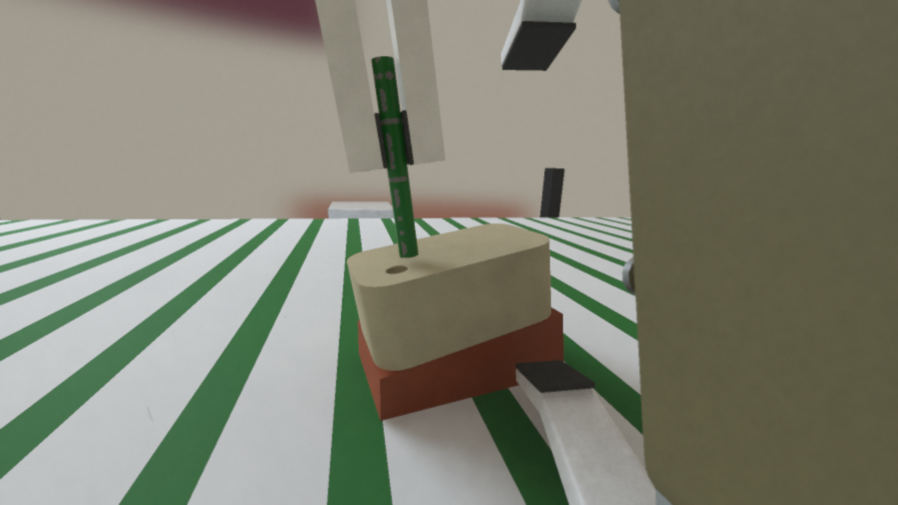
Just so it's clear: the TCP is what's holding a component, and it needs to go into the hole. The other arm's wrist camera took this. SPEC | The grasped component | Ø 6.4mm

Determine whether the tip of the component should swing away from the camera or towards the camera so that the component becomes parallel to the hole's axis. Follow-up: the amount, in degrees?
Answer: Away, 1.1°
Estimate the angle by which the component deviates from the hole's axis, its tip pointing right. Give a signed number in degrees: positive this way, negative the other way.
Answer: -1.3
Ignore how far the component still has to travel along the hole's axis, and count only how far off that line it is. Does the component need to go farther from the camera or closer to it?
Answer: Closer to the camera, by 4.0 mm.
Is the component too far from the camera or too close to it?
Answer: Too far from the camera, by 4.0 mm.
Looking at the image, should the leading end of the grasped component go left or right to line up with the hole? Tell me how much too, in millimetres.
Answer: Left, 4.6 mm
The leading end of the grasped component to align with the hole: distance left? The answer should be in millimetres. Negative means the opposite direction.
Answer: 4.6
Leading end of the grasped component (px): (409, 255)
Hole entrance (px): (397, 269)
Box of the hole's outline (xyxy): [386, 265, 407, 273]
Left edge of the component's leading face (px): (399, 256)
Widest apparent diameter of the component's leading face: 19 px
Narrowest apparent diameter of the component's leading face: 5 px
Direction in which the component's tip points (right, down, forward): [0.10, 0.95, 0.28]
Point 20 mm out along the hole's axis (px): (386, 207)
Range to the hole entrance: 11.0 cm
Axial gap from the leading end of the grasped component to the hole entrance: 2.8 mm
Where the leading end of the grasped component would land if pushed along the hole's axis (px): (410, 263)
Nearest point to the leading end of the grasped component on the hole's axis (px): (395, 261)
